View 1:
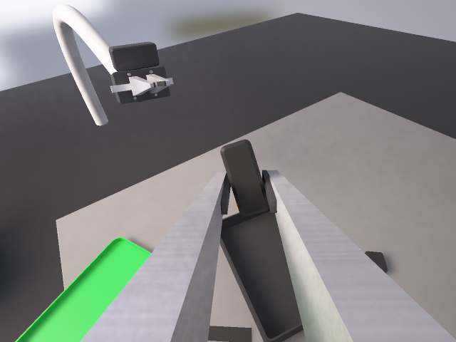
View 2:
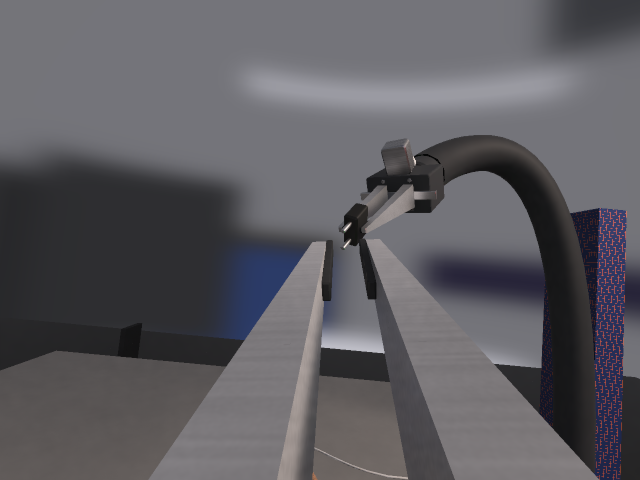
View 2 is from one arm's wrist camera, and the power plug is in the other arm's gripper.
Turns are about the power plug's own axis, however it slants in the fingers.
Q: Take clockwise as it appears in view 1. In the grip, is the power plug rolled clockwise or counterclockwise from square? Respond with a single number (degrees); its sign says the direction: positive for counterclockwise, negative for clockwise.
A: +15
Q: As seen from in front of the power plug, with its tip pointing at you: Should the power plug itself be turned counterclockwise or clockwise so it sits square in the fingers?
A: counterclockwise
